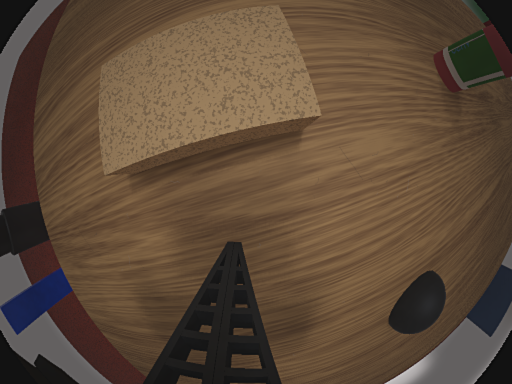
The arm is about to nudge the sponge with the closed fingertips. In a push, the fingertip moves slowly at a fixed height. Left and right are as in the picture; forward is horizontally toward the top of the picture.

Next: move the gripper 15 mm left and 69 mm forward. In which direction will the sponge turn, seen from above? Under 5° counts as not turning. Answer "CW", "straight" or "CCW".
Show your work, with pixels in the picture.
The push goes from (234, 246) to (203, 111).
In the picture, it goes mostly up.
The center of mass is at (192, 85). Projected to the push's height, it's at (196, 89).
The push's line passes through the center of mass.
Pushing up, through the center of mass, slides it with almost no turn.
Answer: straight

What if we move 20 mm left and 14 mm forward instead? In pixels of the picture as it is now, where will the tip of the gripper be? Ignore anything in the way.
(195, 221)

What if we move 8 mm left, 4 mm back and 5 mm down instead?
(222, 248)
